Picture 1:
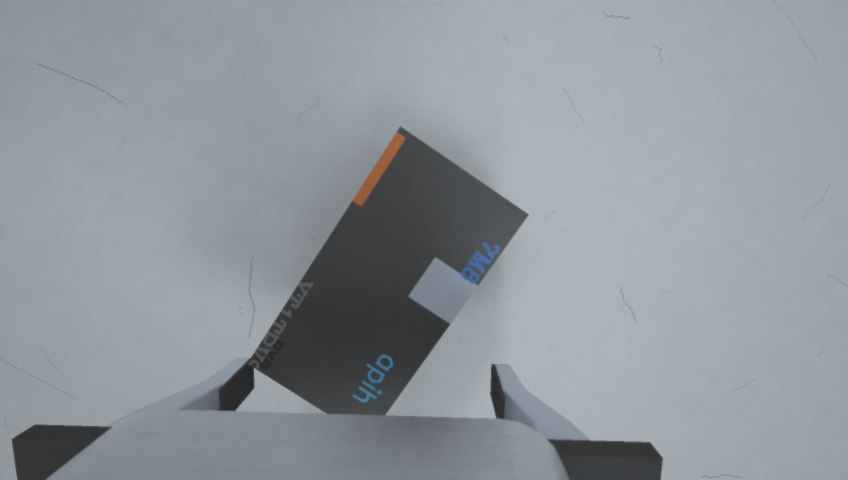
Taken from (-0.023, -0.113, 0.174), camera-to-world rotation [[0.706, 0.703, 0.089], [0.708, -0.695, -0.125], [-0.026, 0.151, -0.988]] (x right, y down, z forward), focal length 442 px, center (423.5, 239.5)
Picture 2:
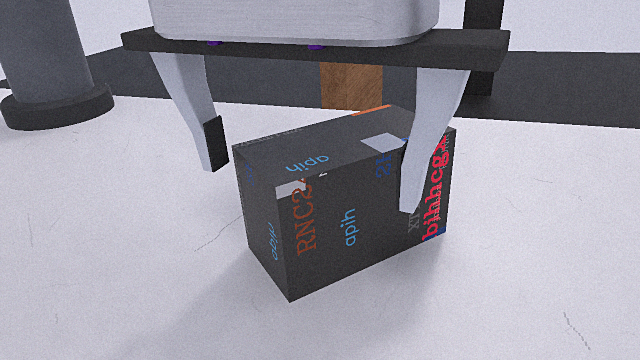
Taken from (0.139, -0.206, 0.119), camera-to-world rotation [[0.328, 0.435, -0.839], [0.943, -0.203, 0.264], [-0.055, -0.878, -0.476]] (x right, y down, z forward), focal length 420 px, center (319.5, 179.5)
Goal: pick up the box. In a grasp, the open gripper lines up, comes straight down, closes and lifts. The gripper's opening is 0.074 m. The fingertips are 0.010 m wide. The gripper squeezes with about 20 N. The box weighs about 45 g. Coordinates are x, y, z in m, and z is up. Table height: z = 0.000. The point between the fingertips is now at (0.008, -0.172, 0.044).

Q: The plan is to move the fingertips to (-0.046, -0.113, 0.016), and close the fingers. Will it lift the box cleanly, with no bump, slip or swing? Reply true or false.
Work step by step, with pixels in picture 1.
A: Open fingertips: (283, 124) and (495, 127)
Their height above the table: 0.016 m
Way in: clear.
The fingers overlap it by 0.035 m from their tips.
They only catch its edge, so the first finger pushes it aside.
Answer: false

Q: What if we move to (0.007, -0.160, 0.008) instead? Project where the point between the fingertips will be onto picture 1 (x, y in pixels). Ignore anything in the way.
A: (404, 312)

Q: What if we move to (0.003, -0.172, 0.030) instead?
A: (368, 347)
